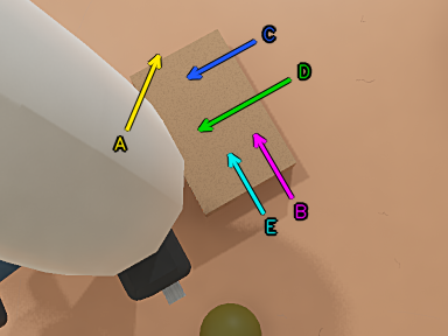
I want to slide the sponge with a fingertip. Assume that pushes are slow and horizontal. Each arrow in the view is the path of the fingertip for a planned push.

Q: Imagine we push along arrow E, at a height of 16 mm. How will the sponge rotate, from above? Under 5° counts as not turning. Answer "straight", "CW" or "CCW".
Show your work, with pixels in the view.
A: The push goes from [263, 212] to [230, 155].
In the view, it goes mostly up.
The center of mass is at [211, 122].
The push's line passes through the center of mass.
Pushing up, through the center of mass, slides it with almost no turn.
Answer: straight
